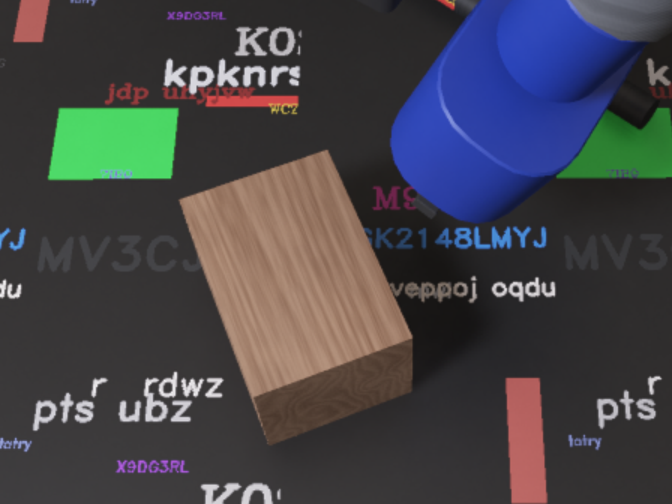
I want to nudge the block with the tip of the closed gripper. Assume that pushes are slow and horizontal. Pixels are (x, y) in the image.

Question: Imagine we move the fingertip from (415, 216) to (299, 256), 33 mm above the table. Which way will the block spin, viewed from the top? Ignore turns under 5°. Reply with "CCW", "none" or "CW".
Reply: CCW
